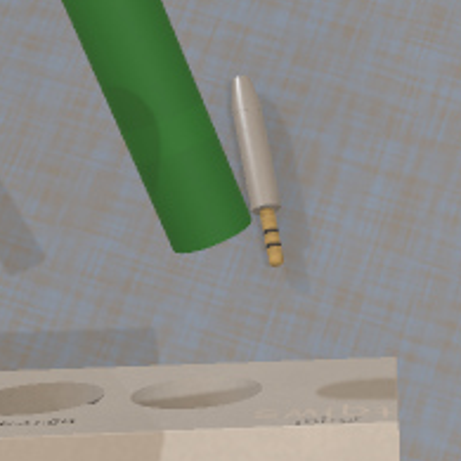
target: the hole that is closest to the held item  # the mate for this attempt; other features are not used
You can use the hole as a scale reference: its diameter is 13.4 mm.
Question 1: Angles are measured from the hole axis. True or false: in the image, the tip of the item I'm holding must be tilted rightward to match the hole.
False
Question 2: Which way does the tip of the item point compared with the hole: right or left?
Right
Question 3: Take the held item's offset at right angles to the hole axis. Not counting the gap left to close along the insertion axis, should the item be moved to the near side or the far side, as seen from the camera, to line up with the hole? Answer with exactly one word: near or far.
far
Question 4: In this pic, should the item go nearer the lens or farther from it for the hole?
Farther
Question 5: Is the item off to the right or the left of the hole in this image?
The right
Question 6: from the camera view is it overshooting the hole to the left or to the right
to the right
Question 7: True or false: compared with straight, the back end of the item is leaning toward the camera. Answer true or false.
true
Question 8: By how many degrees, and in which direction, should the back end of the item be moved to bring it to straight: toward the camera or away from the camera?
10°, away from the camera
